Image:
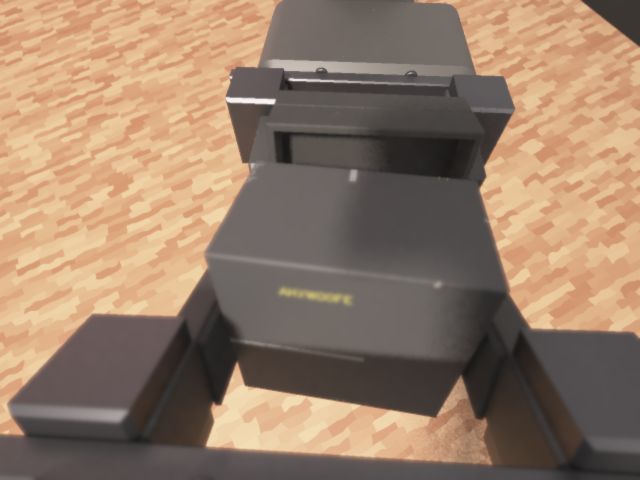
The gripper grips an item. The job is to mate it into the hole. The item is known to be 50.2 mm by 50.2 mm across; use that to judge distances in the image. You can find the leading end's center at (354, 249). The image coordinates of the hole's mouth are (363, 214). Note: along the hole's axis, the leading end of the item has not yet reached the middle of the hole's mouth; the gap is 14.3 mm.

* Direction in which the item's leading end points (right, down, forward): [0.16, -0.67, 0.73]
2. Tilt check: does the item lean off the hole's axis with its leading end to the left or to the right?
Right
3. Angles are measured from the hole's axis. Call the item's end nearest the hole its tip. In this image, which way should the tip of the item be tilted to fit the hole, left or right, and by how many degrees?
Left, 5 degrees
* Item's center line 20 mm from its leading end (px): (347, 307)
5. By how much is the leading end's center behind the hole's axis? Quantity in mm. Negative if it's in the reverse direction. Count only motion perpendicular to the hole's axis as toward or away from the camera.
0.9
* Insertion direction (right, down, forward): [0.07, -0.68, 0.73]
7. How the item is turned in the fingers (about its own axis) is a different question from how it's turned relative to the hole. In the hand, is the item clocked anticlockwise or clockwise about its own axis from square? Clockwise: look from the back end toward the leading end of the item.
Clockwise
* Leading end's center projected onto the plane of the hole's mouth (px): (354, 216)
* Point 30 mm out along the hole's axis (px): (366, 291)
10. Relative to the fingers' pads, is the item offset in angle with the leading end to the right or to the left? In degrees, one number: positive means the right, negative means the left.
5
